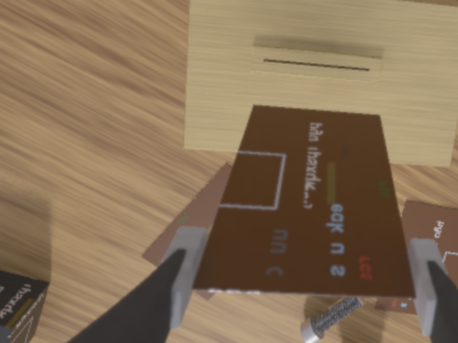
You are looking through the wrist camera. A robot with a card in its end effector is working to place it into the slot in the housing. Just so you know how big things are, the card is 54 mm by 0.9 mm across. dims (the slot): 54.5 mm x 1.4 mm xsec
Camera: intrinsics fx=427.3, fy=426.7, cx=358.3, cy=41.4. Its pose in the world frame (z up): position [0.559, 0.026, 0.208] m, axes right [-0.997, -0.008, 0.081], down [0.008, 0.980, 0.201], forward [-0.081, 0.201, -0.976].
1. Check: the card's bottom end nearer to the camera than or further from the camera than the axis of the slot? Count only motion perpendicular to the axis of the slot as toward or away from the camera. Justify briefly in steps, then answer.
Tip at [317, 110], slot at [317, 65]
Gap along the axis ≈ 40.2 mm
Pushed straight in, it lands at [318, 82]
Its miss has a component of 17.6 px further from the camera
Scale that way ≈ 1.87 px/mm
Offset = 17.6 / 1.87 = 9.4 mm
=> Further
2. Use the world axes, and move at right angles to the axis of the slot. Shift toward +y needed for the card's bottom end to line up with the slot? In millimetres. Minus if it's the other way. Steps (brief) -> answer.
Move to the right ≈ -1.2 mm, along [-1.00, 0.05, 0.00]
Move further from the camera ≈ -9.4 mm, along [0.05, 1.00, 0.00]
y: -1.2 × 0.05 + -9.4 × 1.0 = -9.5 mm
=> -9.5
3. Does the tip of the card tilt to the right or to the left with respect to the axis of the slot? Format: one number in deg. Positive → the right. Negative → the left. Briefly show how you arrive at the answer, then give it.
Tip at [317, 110]
50 mm back along its center line: [312, 191]
If it were straight, that would be at [315, 167]
The difference has a component of 1.6 px to the left
At about 3.18 px/mm, that's 1.6 / 3.18 = 0.5 mm
Its rear end leans asin(0.5 / 50) = 1° that way, so its tip points to the right
=> +1
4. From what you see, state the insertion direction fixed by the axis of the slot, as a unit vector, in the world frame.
[0.00, 0.00, -1.00]
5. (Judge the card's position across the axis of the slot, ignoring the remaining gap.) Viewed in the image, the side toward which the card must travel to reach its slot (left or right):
Left
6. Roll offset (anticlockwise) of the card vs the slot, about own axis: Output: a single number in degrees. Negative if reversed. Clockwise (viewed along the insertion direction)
0
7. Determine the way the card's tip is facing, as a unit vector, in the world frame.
[-0.02, -0.17, -0.98]
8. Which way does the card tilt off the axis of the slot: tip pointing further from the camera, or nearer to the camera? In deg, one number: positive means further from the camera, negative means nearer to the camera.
-10
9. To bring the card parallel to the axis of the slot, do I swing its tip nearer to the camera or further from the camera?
Further
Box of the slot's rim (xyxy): [265, 59, 367, 71]
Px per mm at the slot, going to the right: 2.0
